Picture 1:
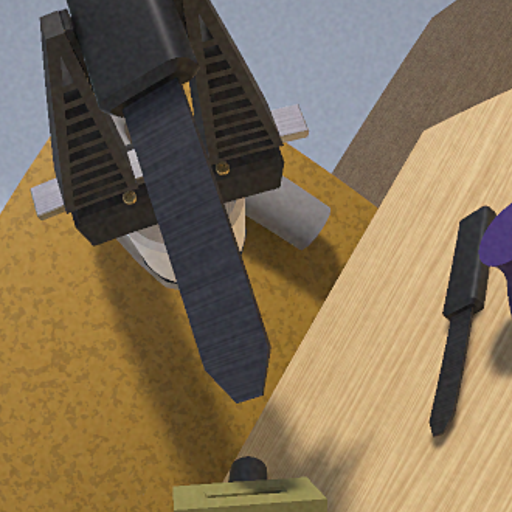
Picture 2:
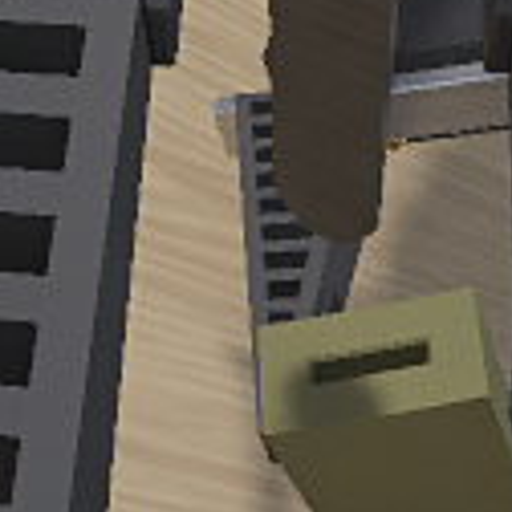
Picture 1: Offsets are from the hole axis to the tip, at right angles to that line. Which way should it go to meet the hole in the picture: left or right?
Left
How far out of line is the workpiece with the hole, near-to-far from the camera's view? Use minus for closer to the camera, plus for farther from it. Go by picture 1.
-7.9 mm
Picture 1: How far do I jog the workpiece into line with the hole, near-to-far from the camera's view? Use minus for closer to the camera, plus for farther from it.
+7.9 mm
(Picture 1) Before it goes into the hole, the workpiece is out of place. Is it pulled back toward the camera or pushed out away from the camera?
Pulled back
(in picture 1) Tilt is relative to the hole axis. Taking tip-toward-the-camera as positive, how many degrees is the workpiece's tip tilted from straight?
7 degrees
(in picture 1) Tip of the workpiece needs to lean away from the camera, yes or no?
Yes
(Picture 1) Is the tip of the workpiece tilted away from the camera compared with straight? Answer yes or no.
no
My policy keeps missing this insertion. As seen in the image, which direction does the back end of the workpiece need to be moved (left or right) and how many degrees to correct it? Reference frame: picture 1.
Right, 15 degrees
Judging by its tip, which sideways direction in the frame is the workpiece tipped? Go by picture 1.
Right
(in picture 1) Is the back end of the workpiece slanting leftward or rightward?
It slants leftward.
